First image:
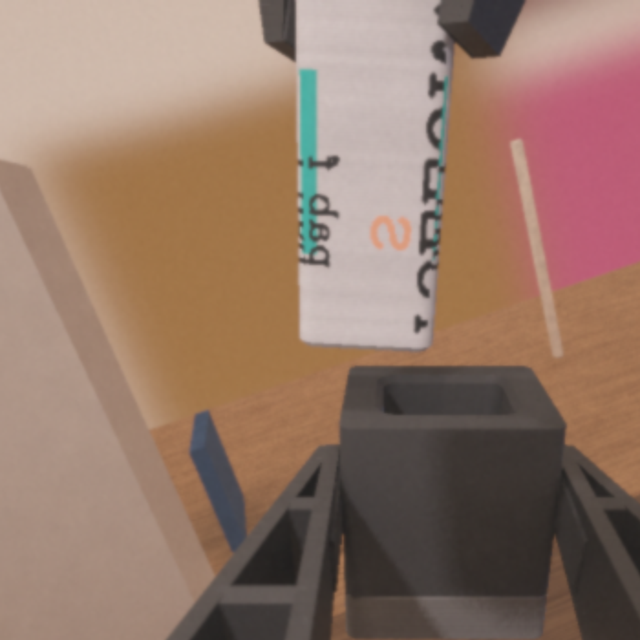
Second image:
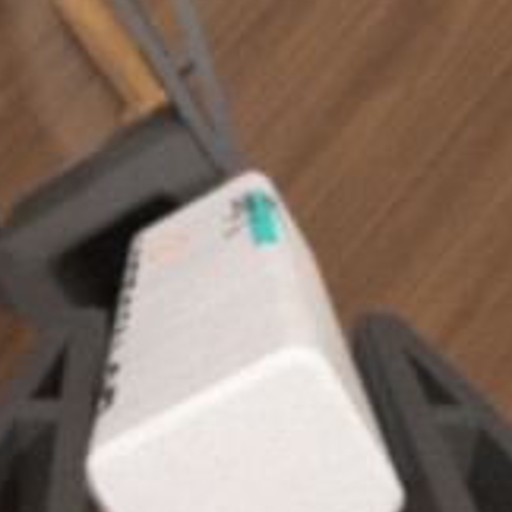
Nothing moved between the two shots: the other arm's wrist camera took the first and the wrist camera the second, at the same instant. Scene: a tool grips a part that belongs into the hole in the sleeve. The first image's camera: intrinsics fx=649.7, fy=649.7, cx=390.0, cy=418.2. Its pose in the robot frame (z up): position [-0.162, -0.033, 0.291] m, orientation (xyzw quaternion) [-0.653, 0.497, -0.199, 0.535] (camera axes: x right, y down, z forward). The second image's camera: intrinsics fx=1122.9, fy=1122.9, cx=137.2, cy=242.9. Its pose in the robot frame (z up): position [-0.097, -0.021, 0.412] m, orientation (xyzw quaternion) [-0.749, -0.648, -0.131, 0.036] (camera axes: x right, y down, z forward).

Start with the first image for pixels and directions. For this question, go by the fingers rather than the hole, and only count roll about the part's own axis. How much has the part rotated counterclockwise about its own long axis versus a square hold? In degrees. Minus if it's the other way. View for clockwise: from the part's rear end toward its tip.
32

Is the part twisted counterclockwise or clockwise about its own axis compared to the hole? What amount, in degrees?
Clockwise, 2°

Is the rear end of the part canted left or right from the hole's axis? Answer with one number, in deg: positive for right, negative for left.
3

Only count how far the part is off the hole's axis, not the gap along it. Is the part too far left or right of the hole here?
left
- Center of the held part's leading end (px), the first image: [368, 335]
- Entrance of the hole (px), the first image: [446, 393]
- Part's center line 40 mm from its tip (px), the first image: [376, 63]
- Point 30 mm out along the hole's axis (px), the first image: [452, 210]
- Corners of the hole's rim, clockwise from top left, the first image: [383, 376], [501, 376], [518, 412], [382, 412]
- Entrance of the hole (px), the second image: [137, 278]
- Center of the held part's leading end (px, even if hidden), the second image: [222, 254]
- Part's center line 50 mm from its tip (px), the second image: [234, 391]
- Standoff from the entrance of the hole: 10 mm
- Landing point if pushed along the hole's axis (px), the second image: [217, 236]
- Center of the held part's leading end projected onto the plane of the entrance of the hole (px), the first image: [369, 391]

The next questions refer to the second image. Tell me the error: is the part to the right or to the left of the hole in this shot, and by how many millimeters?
To the right, 12 millimeters

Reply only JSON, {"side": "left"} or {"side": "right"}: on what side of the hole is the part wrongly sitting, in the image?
{"side": "right"}
